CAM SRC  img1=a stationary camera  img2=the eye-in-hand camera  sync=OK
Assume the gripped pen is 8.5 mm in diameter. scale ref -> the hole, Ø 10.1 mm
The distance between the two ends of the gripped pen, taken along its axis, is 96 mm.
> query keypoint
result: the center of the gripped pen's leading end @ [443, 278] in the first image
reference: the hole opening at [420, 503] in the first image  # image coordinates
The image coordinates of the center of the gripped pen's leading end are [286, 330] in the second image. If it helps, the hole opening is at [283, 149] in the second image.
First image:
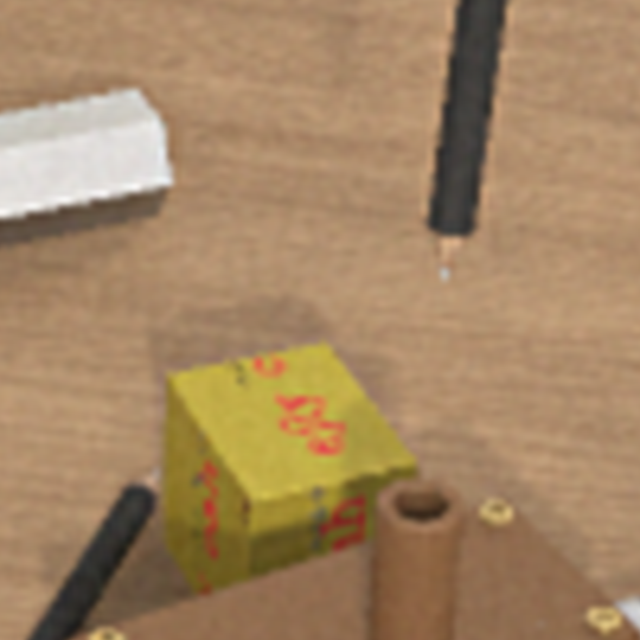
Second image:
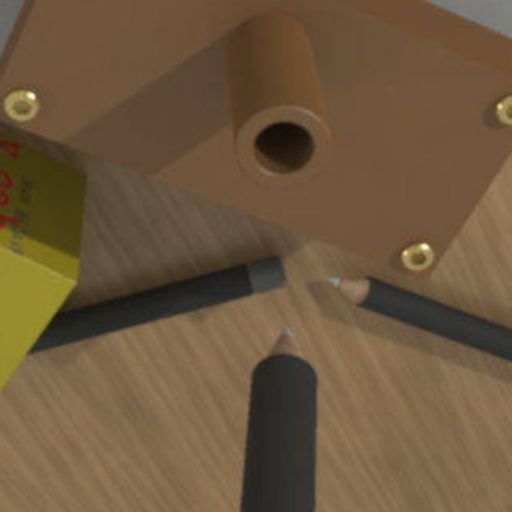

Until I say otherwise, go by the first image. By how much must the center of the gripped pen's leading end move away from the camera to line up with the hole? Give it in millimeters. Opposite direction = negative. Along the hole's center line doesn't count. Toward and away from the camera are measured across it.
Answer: -3.0
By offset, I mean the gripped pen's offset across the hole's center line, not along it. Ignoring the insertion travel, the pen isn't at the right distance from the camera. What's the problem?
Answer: It's too far from the camera.
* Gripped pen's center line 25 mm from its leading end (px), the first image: [461, 149]
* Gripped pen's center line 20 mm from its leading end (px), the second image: [281, 431]
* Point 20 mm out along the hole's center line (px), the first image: [427, 413]
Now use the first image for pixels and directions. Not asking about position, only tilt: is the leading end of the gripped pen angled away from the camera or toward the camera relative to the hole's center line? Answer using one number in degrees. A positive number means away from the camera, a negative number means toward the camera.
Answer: -5.4
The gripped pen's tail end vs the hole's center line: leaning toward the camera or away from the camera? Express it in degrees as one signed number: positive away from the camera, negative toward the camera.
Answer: 5.4
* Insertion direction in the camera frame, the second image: [-0.05, -0.49, 0.87]
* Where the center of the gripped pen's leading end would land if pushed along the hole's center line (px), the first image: [427, 494]
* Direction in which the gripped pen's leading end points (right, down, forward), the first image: [-0.14, 0.88, 0.46]
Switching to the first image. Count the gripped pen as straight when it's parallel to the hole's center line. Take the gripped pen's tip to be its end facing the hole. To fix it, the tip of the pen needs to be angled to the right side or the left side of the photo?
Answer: It needs to be angled to the right side.
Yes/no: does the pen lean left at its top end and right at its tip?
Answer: no
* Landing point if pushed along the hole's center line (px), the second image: [264, 152]
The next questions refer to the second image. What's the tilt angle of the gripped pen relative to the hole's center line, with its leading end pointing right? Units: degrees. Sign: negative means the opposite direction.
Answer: 6.3
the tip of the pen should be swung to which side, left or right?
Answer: left
